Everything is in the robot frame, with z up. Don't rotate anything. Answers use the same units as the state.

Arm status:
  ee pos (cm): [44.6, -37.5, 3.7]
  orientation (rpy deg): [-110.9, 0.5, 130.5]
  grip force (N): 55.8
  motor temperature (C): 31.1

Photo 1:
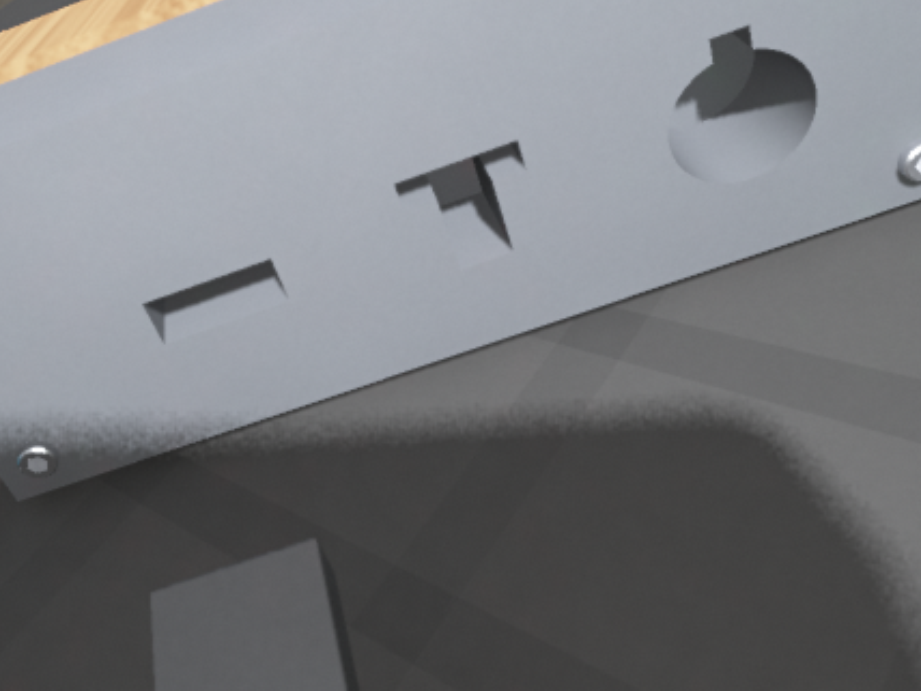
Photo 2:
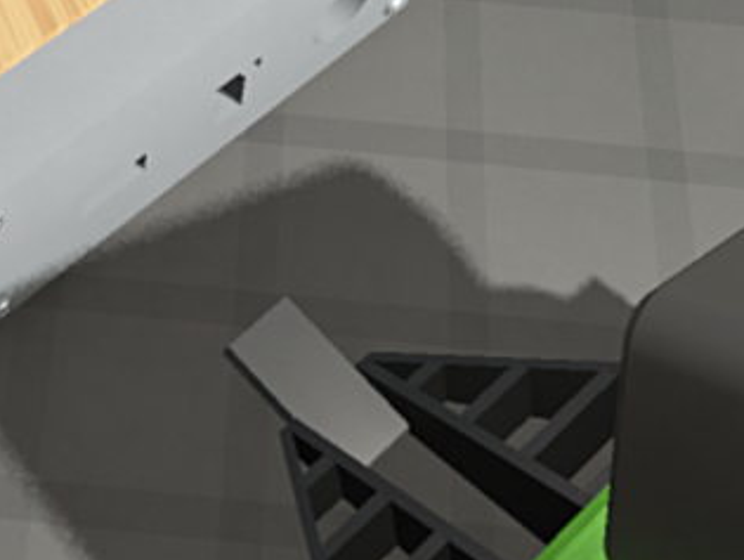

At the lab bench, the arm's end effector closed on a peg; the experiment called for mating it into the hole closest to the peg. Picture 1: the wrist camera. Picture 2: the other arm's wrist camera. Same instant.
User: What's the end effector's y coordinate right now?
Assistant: -37.5

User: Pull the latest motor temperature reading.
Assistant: 31.1 C
